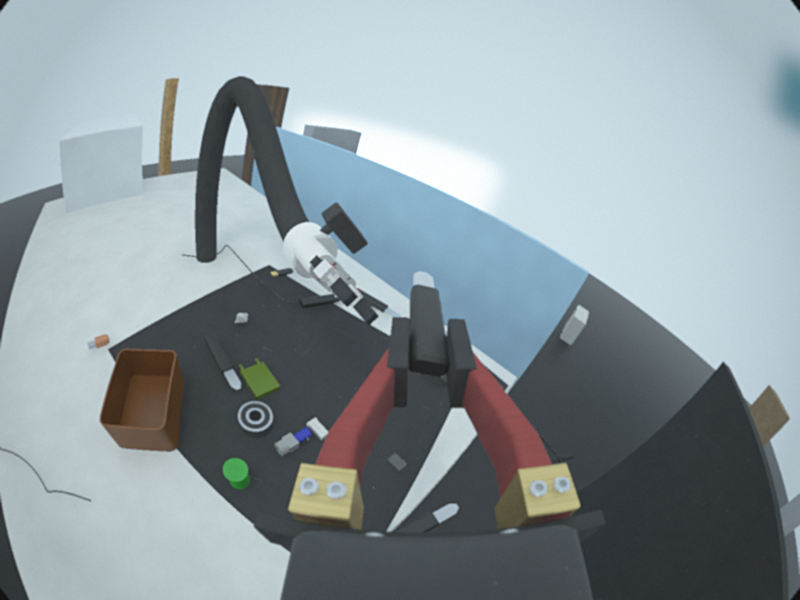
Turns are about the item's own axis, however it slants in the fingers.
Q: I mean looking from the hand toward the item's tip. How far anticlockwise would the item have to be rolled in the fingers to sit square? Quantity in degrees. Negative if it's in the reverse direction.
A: 12
